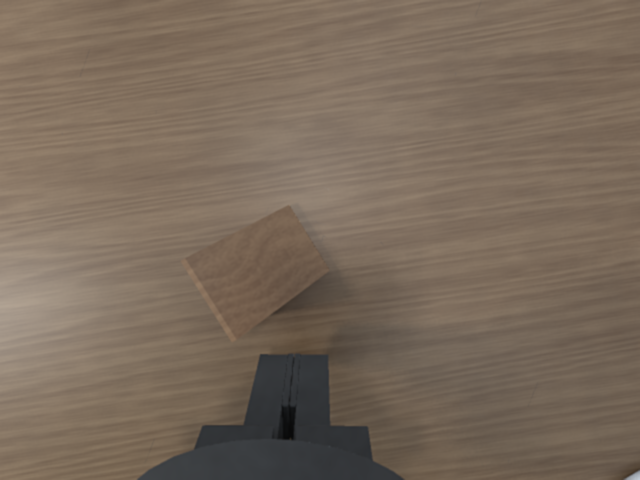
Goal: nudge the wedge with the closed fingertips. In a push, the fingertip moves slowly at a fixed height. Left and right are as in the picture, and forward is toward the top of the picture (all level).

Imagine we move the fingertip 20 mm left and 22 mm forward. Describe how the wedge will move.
It slides, and turns clockwise by about 30° (seen from above).

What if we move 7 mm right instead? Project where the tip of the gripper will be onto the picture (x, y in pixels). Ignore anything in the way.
(311, 369)
